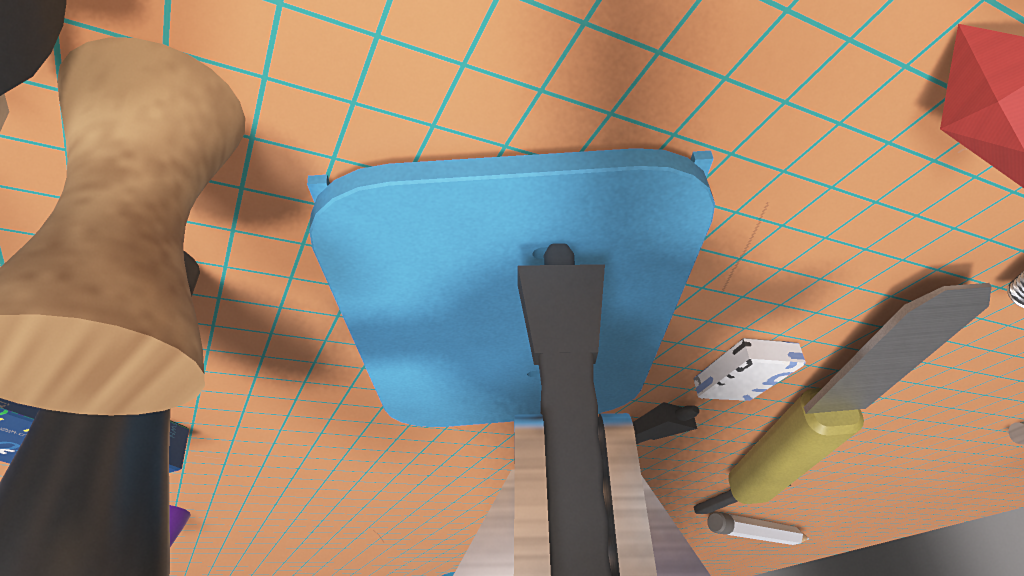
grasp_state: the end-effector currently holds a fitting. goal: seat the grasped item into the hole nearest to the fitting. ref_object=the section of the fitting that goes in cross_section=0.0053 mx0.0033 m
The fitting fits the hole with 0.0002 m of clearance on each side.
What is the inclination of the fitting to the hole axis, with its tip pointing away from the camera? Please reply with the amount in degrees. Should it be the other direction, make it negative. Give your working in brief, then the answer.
If it were straight, the fitting would be seen about 55° from end-on
It's seen about 55° from end-on
Its tail end leans 55 - 55 = 0°
Answer: 0

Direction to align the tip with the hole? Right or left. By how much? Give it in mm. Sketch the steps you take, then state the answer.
Tip at [558, 247], hole at [548, 252]
Gap along the axis ≈ 0.8 mm
Pushed straight in, it lands at [557, 243]
Its miss has a component of 11.0 px right
Scale that way ≈ 5.65 px/mm
Offset = 11.0 / 5.65 = 1.9 mm
Answer: left, 1.9 mm

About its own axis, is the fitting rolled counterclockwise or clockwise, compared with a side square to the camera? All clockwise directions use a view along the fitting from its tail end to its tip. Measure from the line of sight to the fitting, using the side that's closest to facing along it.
clockwise

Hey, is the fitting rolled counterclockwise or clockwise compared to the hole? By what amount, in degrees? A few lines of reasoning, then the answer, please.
Across its tip, its midline runs from [548, 247] to [568, 246]
Matched to the hole, that would run from [548, 247] to [568, 246]
So it's rolled about 0°
Answer: 0°

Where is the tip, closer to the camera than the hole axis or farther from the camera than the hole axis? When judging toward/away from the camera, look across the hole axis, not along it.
closer
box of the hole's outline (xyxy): [532, 246, 563, 258]
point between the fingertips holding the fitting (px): [569, 418]
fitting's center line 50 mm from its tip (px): [577, 550]
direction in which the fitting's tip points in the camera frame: [-0.01, -0.85, 0.53]
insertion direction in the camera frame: [-0.08, -0.85, 0.53]
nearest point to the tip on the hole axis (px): [548, 256]
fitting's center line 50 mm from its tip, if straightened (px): [603, 548]
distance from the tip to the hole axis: 3.1 mm
